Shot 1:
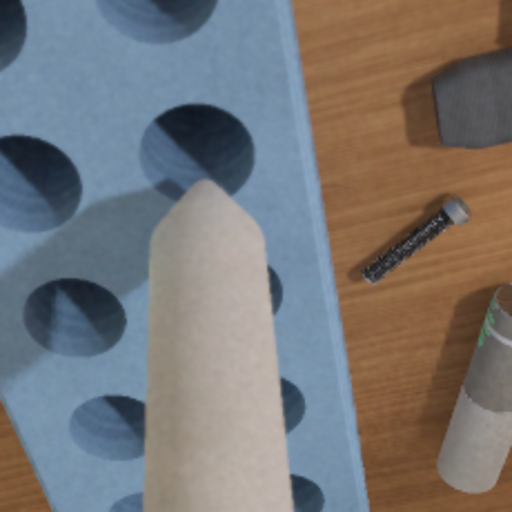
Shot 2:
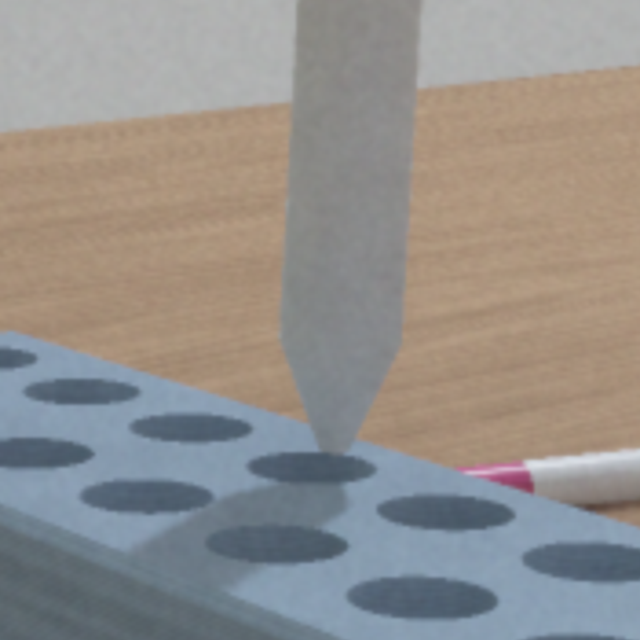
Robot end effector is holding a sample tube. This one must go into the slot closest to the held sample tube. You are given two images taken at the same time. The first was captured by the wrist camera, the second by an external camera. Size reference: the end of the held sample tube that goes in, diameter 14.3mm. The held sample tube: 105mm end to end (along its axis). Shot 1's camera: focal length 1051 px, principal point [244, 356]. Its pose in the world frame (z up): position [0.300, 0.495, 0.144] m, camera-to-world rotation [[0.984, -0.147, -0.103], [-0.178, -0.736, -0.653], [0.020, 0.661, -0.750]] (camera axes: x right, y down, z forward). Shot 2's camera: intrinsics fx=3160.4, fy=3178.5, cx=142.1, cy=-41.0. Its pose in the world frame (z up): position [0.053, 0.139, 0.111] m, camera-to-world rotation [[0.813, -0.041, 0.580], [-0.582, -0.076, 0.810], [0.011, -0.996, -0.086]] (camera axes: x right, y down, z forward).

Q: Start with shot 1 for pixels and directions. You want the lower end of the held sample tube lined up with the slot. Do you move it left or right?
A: left

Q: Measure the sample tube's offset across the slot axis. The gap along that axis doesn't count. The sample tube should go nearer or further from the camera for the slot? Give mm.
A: Nearer, 4 mm.

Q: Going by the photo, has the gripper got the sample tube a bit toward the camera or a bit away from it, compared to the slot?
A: A bit away from the camera, 4 mm.

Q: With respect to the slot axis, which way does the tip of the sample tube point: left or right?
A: left

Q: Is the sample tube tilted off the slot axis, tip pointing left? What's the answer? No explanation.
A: yes

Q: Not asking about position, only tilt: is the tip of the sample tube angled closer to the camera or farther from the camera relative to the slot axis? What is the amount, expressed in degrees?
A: closer, 1 degree

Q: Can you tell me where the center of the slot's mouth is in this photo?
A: [197, 156]

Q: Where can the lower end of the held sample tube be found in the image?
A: [205, 190]

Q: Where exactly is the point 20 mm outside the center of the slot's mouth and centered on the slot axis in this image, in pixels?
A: [195, 243]

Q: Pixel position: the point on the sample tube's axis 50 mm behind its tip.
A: [216, 476]

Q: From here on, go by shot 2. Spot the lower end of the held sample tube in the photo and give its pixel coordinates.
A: [333, 449]

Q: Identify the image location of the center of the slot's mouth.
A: [311, 467]

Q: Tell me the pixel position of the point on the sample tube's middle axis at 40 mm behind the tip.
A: [353, 108]

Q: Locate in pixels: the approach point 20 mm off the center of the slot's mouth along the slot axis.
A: [314, 299]

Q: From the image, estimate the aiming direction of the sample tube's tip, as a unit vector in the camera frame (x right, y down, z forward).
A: [-0.05, 0.99, 0.10]

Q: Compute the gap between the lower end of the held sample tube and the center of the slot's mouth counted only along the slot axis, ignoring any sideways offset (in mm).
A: 3 mm

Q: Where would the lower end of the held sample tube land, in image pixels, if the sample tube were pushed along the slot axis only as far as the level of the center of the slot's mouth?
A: [333, 474]

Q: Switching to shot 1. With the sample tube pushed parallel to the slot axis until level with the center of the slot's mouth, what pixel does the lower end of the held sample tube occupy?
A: [205, 179]
